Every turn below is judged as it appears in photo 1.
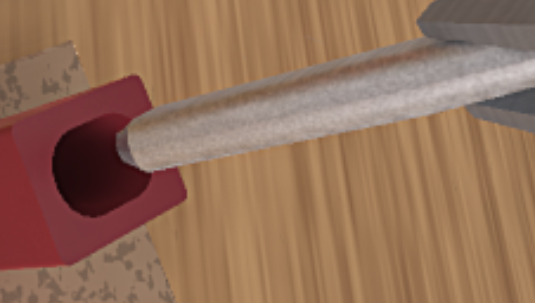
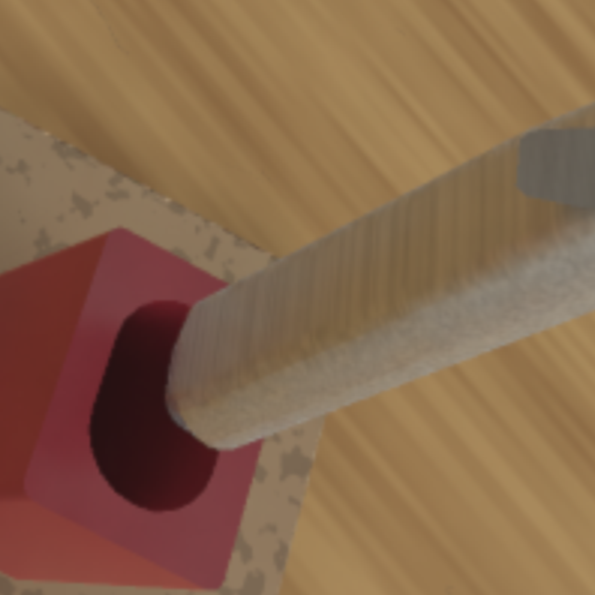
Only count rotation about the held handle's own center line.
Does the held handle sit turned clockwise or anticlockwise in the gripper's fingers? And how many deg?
29° clockwise
